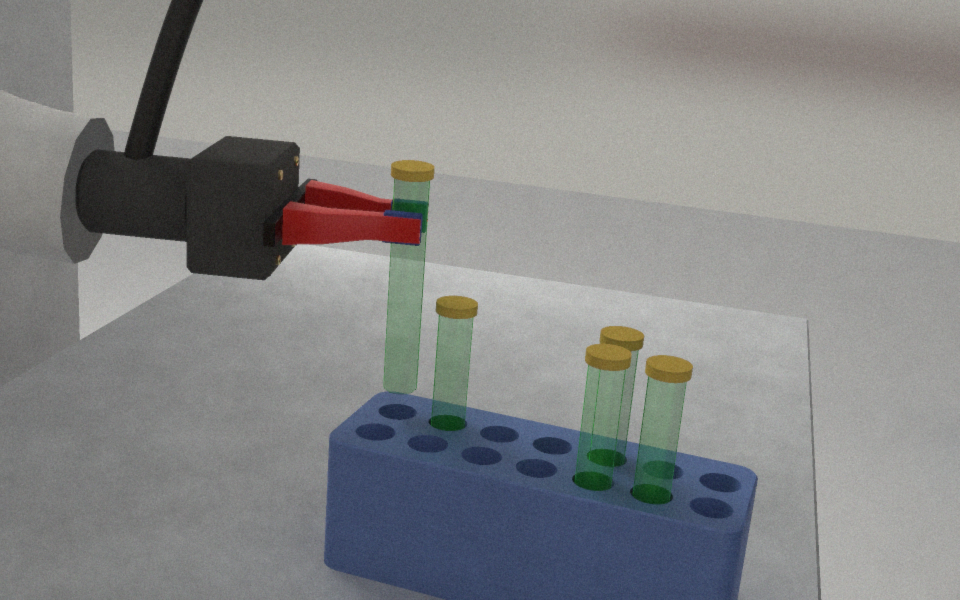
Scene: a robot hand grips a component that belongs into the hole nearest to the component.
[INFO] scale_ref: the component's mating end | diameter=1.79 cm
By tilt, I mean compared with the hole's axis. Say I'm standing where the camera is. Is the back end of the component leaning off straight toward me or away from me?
Toward
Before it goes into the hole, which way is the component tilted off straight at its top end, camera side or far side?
Camera side
